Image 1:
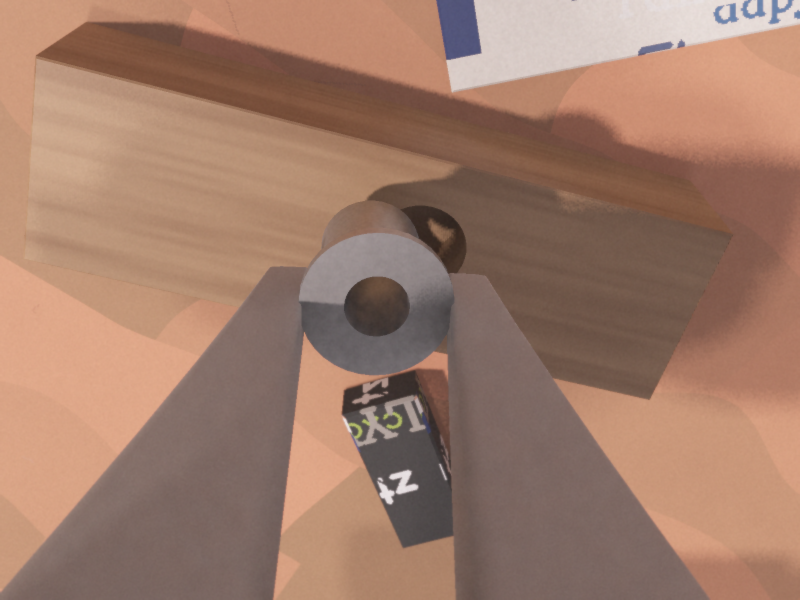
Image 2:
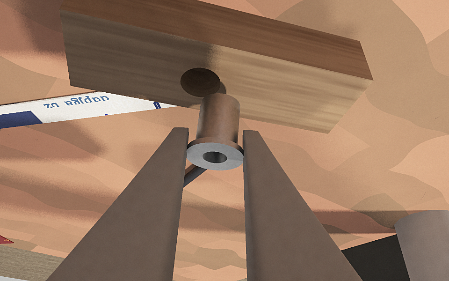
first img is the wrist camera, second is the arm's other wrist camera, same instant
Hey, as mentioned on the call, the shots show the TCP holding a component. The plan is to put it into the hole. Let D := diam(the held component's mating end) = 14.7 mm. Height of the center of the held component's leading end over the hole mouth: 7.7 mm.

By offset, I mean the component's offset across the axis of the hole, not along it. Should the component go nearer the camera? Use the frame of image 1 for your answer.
No

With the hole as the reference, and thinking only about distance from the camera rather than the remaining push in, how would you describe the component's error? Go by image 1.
Closer to the camera than the target

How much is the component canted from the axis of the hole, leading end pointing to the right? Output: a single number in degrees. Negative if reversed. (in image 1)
-4

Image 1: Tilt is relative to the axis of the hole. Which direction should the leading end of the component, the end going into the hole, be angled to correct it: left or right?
right

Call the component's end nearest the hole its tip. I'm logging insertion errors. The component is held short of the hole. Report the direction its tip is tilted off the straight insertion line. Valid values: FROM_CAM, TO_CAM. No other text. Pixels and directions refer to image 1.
FROM_CAM

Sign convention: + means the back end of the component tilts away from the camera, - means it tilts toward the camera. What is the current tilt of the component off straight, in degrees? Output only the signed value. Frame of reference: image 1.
-6
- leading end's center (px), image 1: (370, 247)
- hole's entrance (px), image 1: (419, 248)
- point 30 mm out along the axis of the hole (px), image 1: (425, 350)
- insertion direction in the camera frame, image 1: [0.00, -0.49, 0.87]
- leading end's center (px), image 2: (220, 105)
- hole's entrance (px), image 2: (200, 83)
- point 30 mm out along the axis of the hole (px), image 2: (195, 148)
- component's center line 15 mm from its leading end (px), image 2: (216, 140)
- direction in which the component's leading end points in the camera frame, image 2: [0.08, -0.86, 0.51]
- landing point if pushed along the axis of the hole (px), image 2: (220, 90)
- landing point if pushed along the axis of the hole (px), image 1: (371, 226)
